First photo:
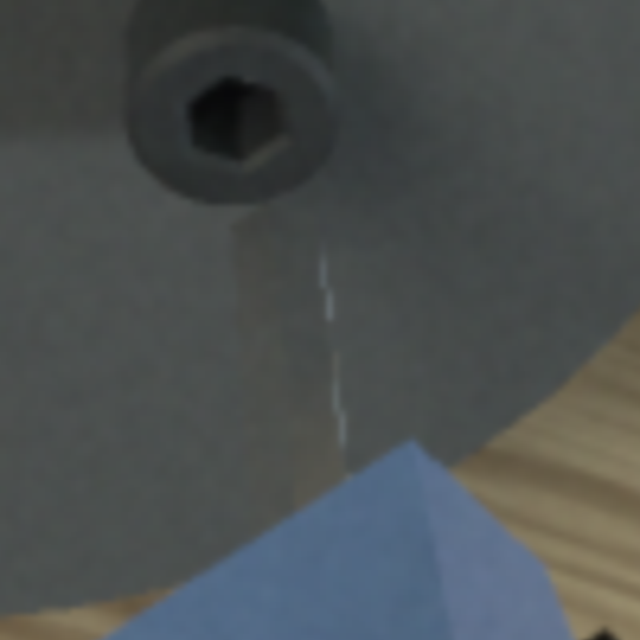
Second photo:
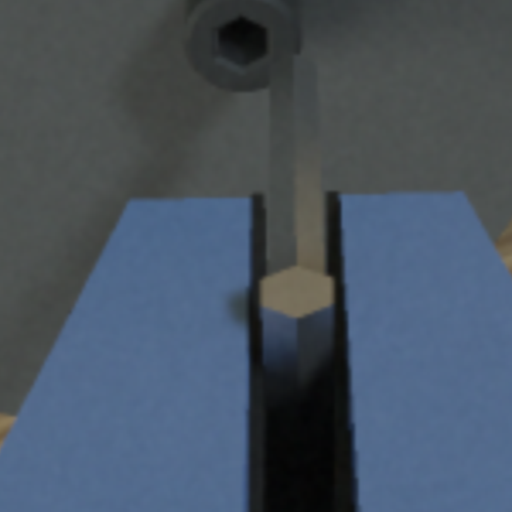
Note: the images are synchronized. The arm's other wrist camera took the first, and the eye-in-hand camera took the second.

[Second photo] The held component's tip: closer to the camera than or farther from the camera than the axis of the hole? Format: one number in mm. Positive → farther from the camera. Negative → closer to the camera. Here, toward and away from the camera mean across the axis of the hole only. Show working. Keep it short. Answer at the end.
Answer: The second photo: tip at (293, 75), hole at (242, 44)
The first photo: tip at (277, 234), hole at (234, 124)
Let g be the gap along the axis, d the offset away from the second photo's camera, and s the offset to the right in the second photo
s ≈ 3.0 mm
In the second photo it looks 1.6 mm out along the axis: 0.52 g + 0.85 d - 0.02 s = 1.6
In the first photo it looks 1.1 mm across the axis (right is positive): -0.83 d + 0.56 s = 1.1
Solving: g = 2.1 mm, d = 0.7 mm
Answer: 0.7

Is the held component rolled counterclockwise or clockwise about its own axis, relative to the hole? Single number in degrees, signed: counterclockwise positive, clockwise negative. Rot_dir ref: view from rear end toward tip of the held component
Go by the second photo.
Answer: 0

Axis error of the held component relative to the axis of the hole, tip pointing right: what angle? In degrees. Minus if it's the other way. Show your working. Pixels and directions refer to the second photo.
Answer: Tip at (293, 75)
30 mm back along its center line: (299, 448)
If it were straight, that would be at (299, 448)
The difference has a component of 0.0 px left
At about 22.47 px/mm, that's 0.0 / 22.47 = 0.0 mm
Its rear end leans asin(0.0 / 30) = 0° that way
Answer: 0

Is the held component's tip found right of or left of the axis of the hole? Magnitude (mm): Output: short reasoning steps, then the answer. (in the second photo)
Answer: Tip at (293, 75), hole at (242, 44)
Gap along the axis ≈ 2.2 mm
Pushed straight in, it lands at (293, 54)
Its miss has a component of 50.8 px right
Scale that way ≈ 17.23 px/mm
Offset = 50.8 / 17.23 = 2.9 mm
Answer: 2.9 mm right

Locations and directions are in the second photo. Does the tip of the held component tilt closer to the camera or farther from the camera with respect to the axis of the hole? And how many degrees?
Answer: 0°
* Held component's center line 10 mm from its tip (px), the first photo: (295, 444)
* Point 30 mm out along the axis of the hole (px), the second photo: (233, 403)
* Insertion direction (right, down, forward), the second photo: [0.03, -0.72, 0.69]
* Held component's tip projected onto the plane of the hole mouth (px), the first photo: (274, 193)
